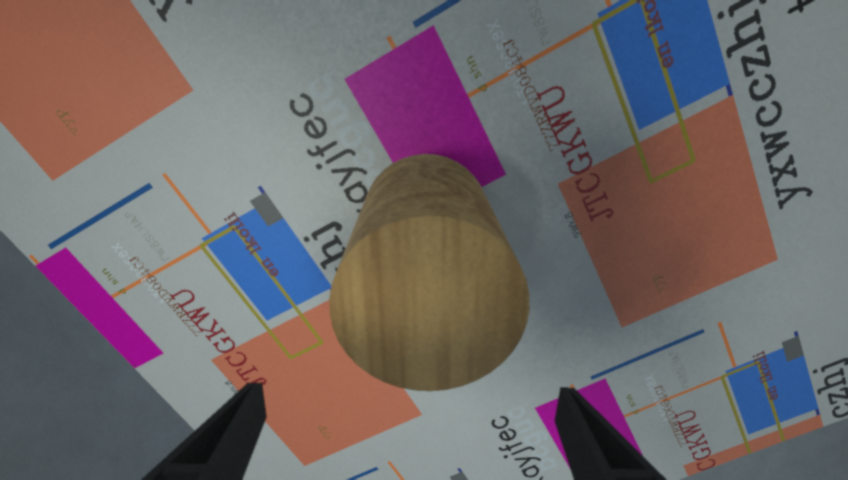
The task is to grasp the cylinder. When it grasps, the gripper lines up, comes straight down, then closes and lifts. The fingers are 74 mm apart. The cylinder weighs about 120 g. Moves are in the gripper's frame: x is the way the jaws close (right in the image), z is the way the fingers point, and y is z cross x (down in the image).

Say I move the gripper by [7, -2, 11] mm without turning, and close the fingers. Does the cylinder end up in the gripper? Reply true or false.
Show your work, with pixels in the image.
Open fingertips: [301, 368] and [570, 372]
Their height above the table: 88 mm
Way in: clear.
Between the pads: nothing. They close 6 mm short of it.
Answer: false

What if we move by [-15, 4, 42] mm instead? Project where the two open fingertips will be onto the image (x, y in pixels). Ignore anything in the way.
[261, 321] and [477, 325]

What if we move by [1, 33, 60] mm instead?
[324, 361] and [507, 364]
